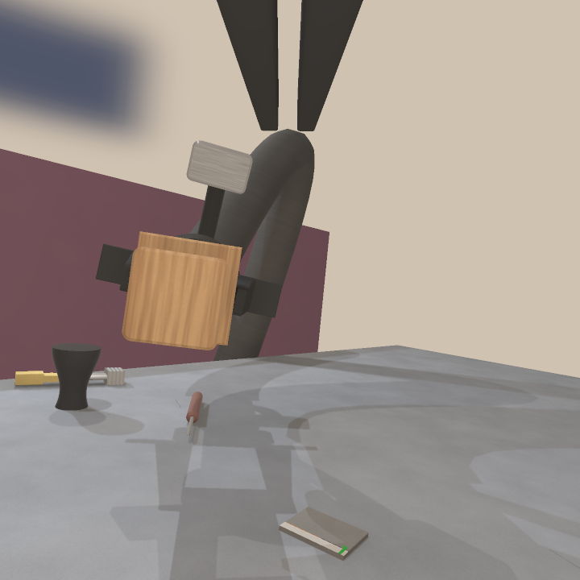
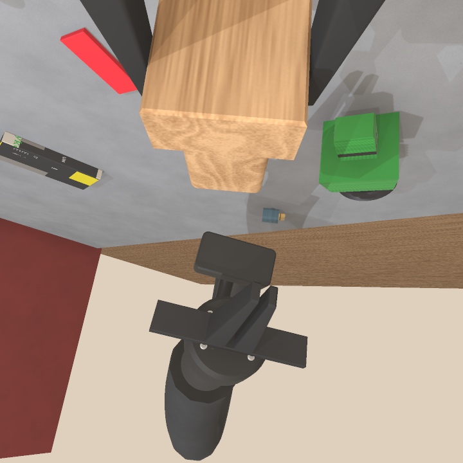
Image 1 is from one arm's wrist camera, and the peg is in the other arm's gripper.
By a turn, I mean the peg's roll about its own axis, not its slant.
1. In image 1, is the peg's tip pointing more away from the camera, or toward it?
toward
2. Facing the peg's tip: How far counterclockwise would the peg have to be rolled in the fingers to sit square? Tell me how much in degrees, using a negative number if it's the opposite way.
-4.4
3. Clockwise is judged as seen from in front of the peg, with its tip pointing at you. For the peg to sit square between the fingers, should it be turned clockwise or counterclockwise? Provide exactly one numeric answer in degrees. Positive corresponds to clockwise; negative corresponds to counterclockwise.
+4.4
